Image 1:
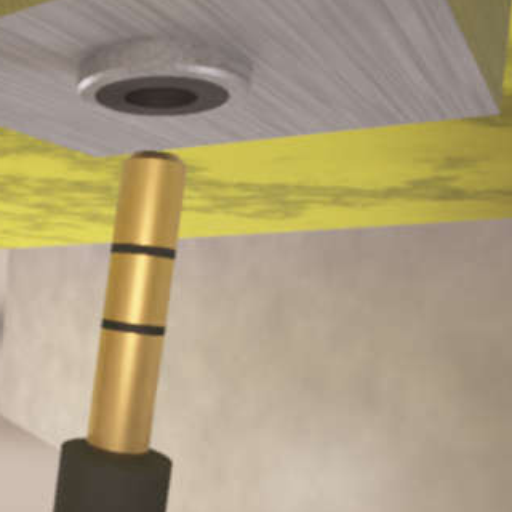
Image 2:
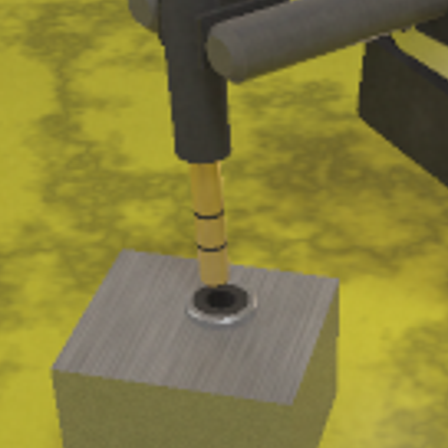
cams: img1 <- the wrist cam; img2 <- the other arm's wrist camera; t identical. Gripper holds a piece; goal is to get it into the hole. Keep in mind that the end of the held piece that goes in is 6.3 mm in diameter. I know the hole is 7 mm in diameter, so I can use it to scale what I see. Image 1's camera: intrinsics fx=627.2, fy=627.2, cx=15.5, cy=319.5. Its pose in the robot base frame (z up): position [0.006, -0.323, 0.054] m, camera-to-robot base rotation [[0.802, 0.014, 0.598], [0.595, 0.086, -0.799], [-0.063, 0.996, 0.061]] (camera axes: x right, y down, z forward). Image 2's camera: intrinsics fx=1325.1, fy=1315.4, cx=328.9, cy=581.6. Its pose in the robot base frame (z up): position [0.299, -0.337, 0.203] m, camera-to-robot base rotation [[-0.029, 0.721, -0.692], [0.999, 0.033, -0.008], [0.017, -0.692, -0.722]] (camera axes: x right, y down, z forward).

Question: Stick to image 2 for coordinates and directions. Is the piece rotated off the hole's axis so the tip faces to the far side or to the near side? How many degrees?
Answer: 3° to the near side

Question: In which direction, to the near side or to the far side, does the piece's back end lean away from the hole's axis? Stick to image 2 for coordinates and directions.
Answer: far side
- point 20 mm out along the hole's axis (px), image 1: (144, 305)
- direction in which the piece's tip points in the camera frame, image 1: [0.12, -0.99, -0.07]
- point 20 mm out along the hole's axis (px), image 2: (216, 219)
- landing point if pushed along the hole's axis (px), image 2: (216, 301)
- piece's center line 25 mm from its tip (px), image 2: (205, 174)
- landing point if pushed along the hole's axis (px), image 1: (159, 101)

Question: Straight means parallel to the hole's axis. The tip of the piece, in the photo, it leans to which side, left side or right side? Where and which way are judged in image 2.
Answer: right
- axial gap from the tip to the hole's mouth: 5 mm
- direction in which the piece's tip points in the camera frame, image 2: [0.02, 0.72, 0.69]

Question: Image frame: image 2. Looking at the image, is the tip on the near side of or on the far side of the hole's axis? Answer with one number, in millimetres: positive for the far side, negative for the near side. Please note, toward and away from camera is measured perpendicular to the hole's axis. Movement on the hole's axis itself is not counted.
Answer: -1

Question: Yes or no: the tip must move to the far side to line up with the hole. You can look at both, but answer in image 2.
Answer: yes
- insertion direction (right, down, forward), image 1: [0.06, -1.00, -0.06]
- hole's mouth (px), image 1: (160, 97)
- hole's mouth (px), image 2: (220, 299)
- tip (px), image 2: (215, 281)
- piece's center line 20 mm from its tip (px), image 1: (129, 356)
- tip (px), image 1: (155, 155)
